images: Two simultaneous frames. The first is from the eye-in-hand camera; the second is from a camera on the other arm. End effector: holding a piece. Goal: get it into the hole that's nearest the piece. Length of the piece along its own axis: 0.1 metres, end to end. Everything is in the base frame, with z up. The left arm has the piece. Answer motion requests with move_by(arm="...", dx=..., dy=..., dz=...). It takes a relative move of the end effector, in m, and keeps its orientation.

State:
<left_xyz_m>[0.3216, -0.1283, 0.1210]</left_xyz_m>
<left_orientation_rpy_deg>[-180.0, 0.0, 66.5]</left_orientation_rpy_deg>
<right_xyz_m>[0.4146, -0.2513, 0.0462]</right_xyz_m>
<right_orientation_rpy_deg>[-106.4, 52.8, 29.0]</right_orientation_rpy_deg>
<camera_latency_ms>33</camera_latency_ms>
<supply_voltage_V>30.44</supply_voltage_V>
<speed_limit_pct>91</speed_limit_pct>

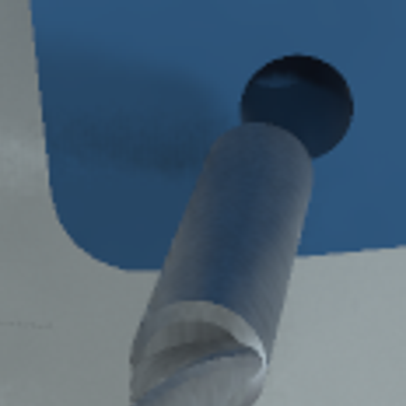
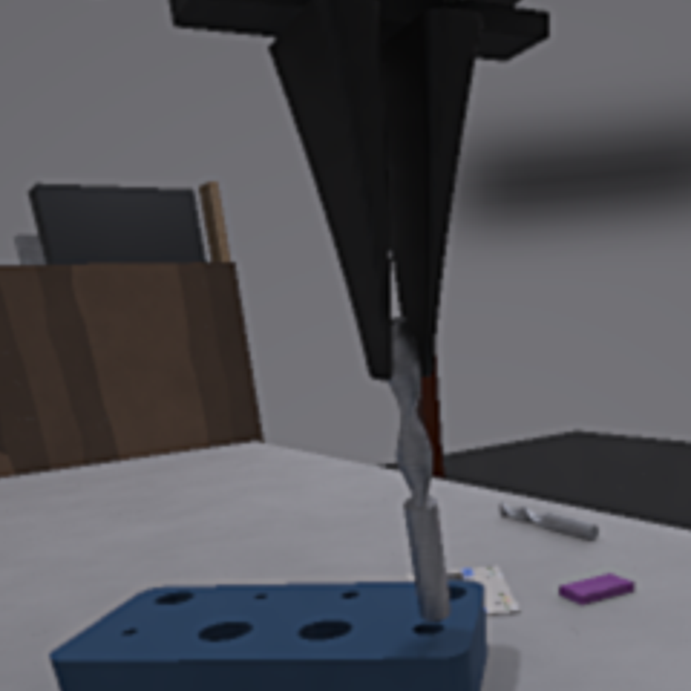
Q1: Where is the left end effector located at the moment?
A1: [0.3216, -0.1283, 0.1210]

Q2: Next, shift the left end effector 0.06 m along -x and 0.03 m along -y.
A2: move_by(arm="left", dx=-0.0600, dy=-0.0300, dz=0.0000)

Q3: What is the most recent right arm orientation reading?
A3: [-106.4, 52.8, 29.0]
